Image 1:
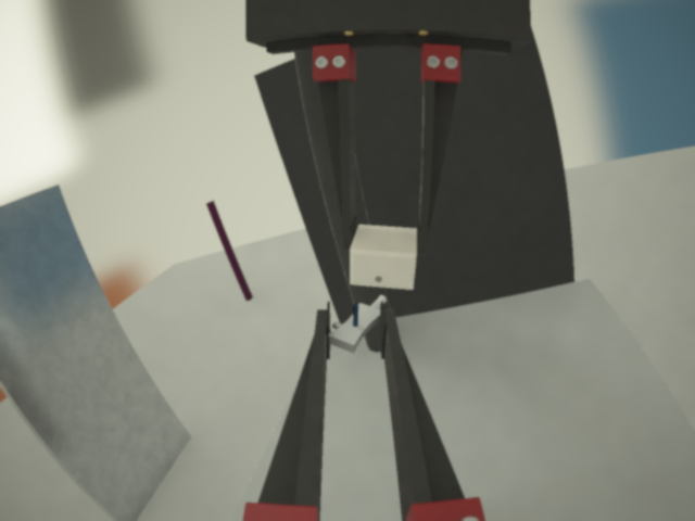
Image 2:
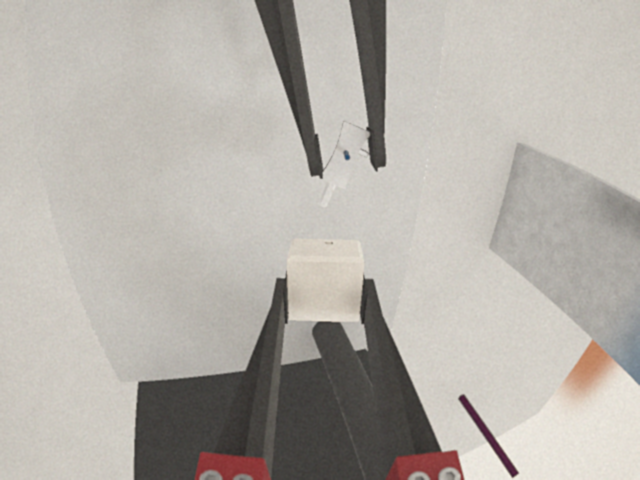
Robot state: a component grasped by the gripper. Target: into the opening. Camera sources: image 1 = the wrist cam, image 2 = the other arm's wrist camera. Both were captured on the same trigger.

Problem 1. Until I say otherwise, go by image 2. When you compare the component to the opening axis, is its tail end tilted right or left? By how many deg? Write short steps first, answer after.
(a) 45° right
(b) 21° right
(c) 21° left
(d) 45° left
Tip at [322, 205]
30 mm back along its center line: [350, 141]
If it were straight, that would be at [323, 135]
The difference has a component of 27.1 px right
At about 2.48 px/mm, that's 27.1 / 2.48 = 10.9 mm
Its tail end leans asin(10.9 / 30) = 21° that way, so its tip points left
Final answer: b

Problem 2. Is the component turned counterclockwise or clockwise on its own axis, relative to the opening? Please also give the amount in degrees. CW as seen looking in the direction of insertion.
Hard to tell from this view: probably between 22° clockwise and 16° counterclockwise. A closer look or another angle would help.

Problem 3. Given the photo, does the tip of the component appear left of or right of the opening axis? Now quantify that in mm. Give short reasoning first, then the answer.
Tip at [322, 205], opening at [329, 242]
Gap along the axis ≈ 17.9 mm
Pushed straight in, it lands at [321, 243]
Its miss has a component of 7.9 px left
Scale that way ≈ 2.22 px/mm
Offset = 7.9 / 2.22 = 3.6 mm
Final answer: Left, 3.6 mm

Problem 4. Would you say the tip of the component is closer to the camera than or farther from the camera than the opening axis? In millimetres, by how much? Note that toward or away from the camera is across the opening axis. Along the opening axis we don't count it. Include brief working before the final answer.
Image 2: tip at [322, 205], opening at [329, 242]
Image 1: tip at [382, 298], opening at [378, 279]
Let g be the gap along the axis, d the offset away from image 2's camera, and s the offset to the right in image 2
s ≈ -3.5 mm
In image 2 it looks 15.9 mm out along the axis: 0.9 g + 0.43 d + 0.01 s = 15.9
In image 1 it looks 8.4 mm out along the axis: 0.52 g + 0.85 d + 0.09 s = 8.4
Solving: g = 18.1 mm, d = -0.8 mm
Final answer: Closer, 0.8 mm
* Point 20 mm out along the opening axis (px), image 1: [374, 301]
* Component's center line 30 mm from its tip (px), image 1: [349, 334]
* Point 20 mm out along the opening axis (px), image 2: [330, 200]
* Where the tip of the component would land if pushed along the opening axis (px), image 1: [385, 278]
